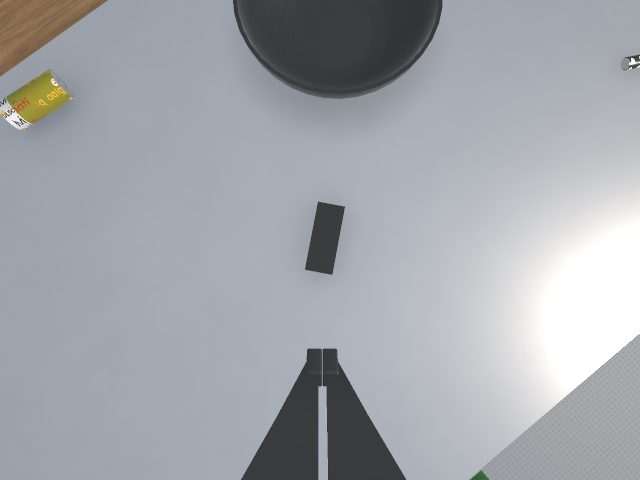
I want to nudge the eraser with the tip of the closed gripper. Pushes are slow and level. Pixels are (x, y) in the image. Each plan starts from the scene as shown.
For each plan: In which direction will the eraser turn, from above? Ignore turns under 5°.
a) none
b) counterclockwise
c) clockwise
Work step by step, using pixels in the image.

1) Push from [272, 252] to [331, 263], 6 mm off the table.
Center of mass: [325, 238]
Looking along the push, its line passes 19 mm right of the center of mass.
Pushing on the right turns it counterclockwise.
Answer: b

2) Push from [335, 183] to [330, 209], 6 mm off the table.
Center of mass: [325, 238]
The line of the push goes through the center of mass.
That leaves almost no lever to turn it.
Answer: a

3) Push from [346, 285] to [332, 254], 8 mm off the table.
Center of mass: [325, 238]
The line of the push goes through the center of mass.
The fingertip meets that side 55° from head-on, so it slides along it, and the force ends up left of the center of mass.
That turns it clockwise.
Answer: c
